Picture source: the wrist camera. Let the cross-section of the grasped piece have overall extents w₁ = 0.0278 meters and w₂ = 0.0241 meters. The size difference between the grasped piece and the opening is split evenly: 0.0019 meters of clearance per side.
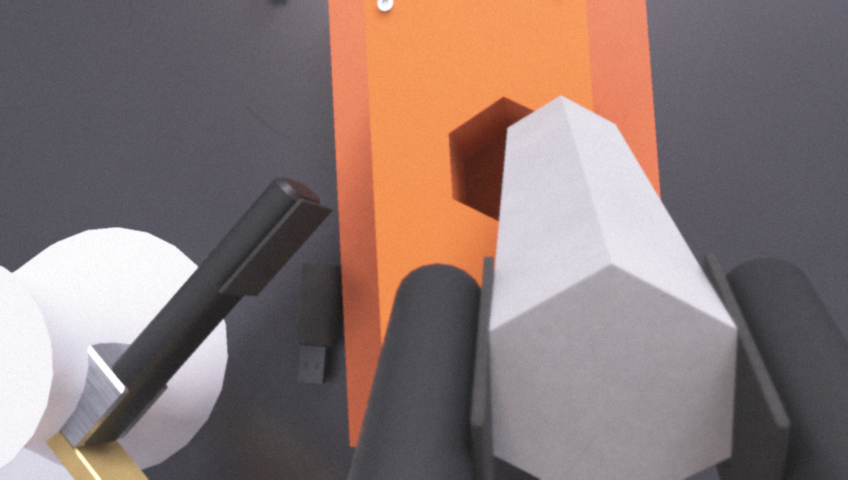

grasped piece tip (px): (561, 156)
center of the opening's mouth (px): (507, 161)
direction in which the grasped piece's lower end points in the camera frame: [0.10, -0.28, 0.95]
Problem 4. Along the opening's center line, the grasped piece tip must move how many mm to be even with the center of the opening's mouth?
Unclear when looking along the axis: probably 6 to 29 mm. A look from the side would help.
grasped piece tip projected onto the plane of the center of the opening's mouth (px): (560, 163)
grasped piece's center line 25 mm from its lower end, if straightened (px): (563, 136)
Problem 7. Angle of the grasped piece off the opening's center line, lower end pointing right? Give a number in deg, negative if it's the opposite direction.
-1
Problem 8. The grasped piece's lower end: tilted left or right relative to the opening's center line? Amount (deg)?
1° left
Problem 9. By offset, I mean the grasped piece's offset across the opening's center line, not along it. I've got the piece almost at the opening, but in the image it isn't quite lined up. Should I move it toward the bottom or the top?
top
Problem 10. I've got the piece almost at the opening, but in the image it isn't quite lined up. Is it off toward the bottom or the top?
bottom
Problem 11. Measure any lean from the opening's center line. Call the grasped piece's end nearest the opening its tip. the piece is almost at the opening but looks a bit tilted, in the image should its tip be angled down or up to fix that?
its tip should be angled down.
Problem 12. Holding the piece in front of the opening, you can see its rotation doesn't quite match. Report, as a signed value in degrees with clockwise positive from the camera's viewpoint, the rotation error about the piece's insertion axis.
+3 degrees
